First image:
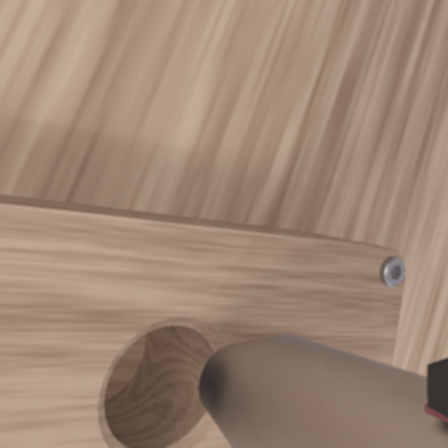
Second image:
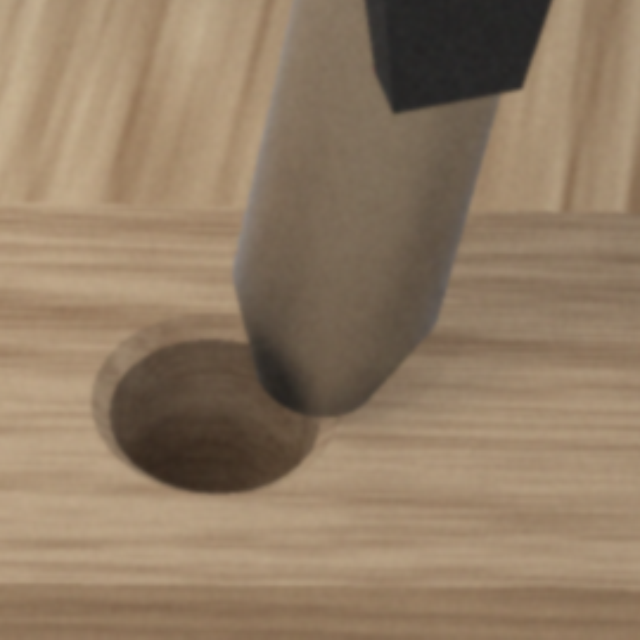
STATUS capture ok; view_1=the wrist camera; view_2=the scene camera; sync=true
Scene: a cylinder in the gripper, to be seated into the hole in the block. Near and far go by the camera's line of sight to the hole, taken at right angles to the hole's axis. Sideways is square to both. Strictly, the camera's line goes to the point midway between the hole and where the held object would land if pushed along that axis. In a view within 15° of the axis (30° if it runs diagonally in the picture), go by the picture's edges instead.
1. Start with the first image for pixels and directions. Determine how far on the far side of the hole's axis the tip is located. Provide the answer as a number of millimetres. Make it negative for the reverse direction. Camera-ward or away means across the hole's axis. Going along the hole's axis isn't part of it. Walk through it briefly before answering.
The first image: tip at (226, 378), hole at (168, 390)
The second image: tip at (315, 372), hole at (215, 402)
Let g be the gap along the axis, d the offset away from the first image's camera, and s the offset downward in the first image
s ≈ -6.1 mm
In the first image it looks 8.5 mm out along the axis: 0.55 g + 0.83 d + 0.03 s = 8.5
In the second image it looks 3.7 mm out along the axis: 0.69 g - 0.24 d - 0.69 s = 3.7
Solving: g = 2.4 mm, d = 8.9 mm
Answer: 8.9

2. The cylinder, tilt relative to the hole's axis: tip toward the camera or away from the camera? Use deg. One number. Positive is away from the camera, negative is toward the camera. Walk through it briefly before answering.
If it were straight, the cylinder would be seen about 37° from end-on
It's seen about 43° from end-on
Its back end leans 43 - 37 = 6° away from the camera, so its tip points toward the camera
Answer: -6
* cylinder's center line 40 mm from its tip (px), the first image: (385, 439)
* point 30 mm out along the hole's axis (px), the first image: (262, 438)
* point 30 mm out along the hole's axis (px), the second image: (227, 195)
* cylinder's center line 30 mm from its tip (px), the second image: (367, 168)
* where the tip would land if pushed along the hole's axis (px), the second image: (314, 387)
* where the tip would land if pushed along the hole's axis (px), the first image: (220, 375)

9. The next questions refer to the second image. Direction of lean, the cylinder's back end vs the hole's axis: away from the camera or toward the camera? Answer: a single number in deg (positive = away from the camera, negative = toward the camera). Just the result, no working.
0
